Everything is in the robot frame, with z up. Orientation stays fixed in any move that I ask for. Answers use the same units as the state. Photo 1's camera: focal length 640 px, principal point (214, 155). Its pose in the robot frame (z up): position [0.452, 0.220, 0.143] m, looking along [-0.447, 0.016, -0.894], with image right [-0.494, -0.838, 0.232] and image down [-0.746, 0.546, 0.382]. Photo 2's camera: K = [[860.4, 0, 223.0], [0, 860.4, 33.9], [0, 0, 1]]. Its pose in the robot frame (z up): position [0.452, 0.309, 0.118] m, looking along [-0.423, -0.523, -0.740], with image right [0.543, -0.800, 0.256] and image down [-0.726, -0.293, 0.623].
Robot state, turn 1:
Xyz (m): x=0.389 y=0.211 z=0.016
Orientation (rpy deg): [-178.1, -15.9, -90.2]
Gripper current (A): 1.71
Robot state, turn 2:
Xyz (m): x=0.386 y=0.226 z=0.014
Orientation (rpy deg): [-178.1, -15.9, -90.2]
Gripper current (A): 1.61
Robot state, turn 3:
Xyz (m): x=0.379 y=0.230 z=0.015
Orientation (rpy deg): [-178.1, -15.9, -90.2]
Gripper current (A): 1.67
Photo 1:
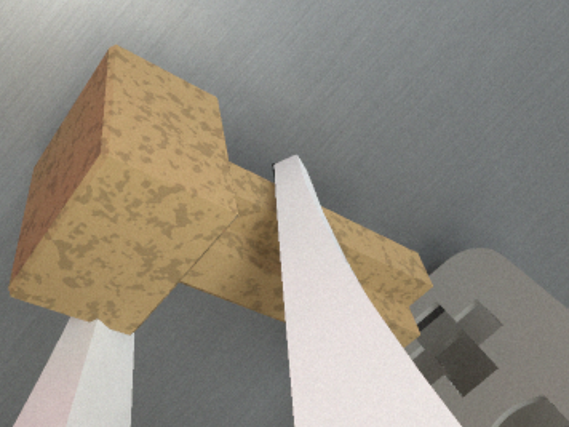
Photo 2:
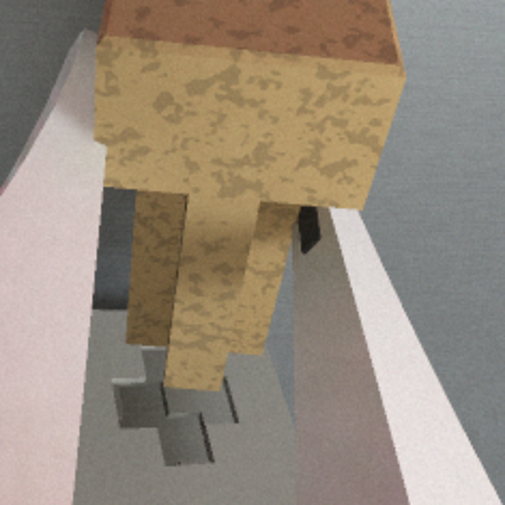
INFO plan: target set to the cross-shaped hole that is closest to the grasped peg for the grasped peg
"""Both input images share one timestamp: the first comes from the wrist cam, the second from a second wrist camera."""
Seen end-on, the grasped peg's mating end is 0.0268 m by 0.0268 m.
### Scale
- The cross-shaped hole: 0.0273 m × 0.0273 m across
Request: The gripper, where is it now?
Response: x=0.379 y=0.230 z=0.015
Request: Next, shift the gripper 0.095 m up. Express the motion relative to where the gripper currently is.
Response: x=0.000 y=0.000 z=0.095
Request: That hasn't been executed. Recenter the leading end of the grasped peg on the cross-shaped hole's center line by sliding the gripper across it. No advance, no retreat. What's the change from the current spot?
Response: x=0.001 y=-0.004 z=0.003
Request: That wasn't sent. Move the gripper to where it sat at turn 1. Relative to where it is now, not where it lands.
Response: x=0.010 y=-0.019 z=0.001
